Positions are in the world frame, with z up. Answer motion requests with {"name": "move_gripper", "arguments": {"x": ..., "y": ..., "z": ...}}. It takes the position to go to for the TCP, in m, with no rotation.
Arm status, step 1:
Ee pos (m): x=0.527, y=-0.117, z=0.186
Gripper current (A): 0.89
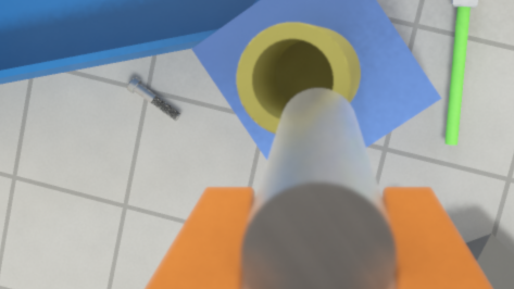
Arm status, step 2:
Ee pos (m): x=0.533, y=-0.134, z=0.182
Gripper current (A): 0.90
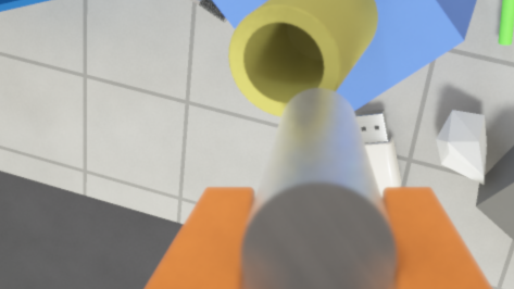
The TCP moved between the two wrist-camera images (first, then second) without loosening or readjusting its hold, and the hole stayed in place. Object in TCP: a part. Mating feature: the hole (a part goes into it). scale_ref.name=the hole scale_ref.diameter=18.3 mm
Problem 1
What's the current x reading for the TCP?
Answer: 0.533 m
